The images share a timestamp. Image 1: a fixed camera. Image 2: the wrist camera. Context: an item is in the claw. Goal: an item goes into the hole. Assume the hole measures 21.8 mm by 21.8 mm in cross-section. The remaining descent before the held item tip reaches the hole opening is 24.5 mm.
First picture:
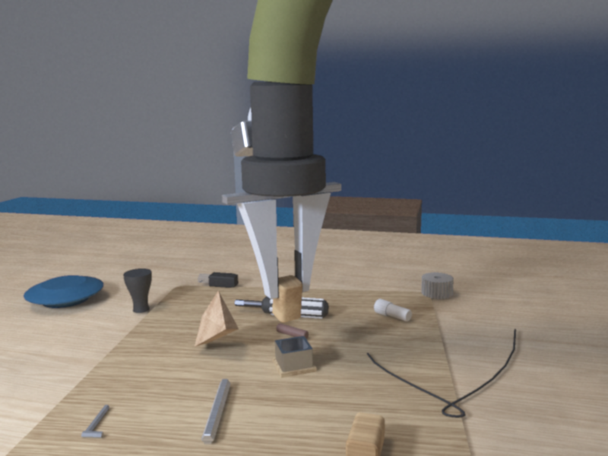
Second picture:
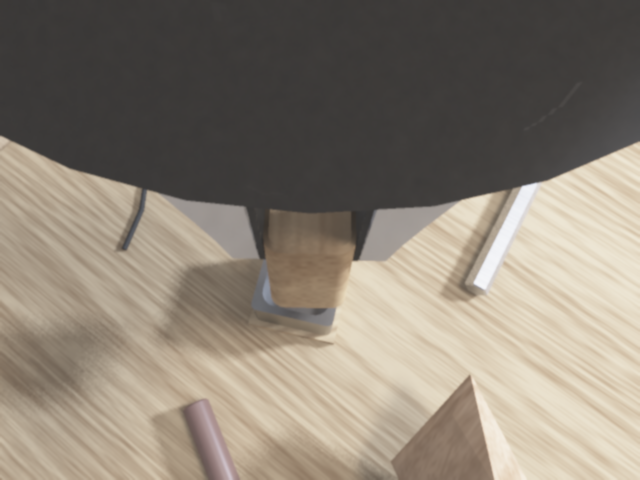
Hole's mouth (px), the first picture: (293, 344)
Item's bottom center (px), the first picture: (286, 315)
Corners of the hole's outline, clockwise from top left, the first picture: (277, 340), (302, 337), (309, 348), (284, 352)
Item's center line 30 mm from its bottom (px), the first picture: (287, 283)
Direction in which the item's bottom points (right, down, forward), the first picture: [-0.05, 0.93, 0.37]
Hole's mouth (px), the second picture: (300, 278)
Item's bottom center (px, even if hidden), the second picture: (308, 275)
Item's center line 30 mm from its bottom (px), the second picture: (310, 216)
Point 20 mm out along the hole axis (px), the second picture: (300, 258)
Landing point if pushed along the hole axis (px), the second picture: (308, 297)
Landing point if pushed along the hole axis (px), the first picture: (287, 342)
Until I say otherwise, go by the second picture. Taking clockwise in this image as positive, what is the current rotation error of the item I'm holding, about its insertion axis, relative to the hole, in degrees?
-12°
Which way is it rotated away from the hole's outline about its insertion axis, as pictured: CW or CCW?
CCW
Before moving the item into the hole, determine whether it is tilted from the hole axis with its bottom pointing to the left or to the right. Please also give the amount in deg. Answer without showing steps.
0°
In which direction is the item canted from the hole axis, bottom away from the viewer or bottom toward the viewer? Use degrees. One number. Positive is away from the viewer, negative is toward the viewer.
-9
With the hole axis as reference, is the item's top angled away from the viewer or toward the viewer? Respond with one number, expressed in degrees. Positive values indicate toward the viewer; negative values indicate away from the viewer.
-9
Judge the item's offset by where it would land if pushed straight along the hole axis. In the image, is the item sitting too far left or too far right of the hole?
Right
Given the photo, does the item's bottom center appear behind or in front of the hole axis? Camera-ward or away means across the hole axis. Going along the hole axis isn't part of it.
In front
